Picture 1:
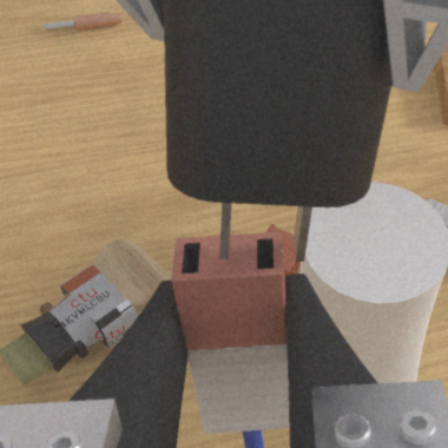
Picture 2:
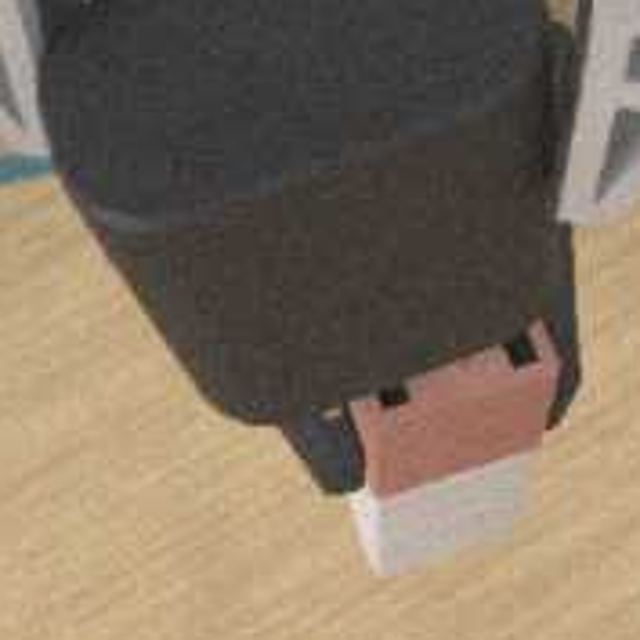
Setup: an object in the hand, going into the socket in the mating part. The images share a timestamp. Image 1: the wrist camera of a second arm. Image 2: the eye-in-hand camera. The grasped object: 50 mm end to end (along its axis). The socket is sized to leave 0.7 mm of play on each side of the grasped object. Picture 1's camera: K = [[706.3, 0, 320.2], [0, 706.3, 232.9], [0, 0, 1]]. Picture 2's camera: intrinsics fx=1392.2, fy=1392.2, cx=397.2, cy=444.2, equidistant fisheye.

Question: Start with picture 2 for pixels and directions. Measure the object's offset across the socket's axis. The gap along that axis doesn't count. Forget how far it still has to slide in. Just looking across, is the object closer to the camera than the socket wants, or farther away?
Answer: closer
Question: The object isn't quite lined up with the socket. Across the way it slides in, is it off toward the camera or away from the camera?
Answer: toward
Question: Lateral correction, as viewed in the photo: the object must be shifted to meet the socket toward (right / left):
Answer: Right
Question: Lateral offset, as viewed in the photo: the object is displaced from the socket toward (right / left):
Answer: Left
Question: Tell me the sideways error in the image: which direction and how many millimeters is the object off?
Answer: Left, 5.4 mm
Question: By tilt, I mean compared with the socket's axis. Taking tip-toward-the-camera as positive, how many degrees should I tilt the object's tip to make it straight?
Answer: 3 degrees
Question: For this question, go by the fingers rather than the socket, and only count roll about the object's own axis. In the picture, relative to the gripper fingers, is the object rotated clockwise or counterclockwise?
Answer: It's rotated counterclockwise.
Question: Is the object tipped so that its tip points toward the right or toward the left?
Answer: Its tip points toward the right.
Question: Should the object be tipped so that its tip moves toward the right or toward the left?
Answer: Its tip should move toward the left.
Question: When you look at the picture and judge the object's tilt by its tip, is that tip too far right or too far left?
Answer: The tip is too far right.
